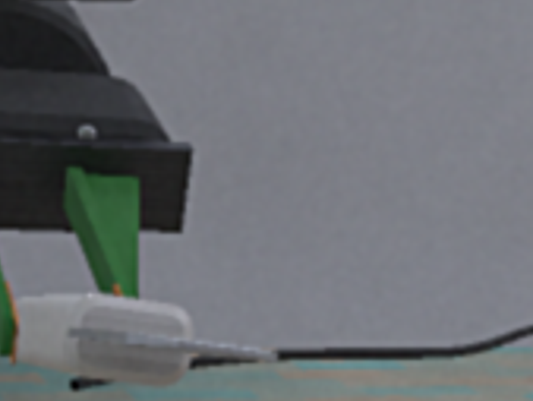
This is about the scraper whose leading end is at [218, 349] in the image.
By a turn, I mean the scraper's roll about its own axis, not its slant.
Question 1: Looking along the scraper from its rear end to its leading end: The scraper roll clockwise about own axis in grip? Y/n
No

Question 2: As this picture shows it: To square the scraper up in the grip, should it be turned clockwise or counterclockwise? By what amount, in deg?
7 degrees counterclockwise

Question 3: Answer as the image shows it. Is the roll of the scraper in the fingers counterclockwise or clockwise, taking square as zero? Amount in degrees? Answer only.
7 degrees clockwise

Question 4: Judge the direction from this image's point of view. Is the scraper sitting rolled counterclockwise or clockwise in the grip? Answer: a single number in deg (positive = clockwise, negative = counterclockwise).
7
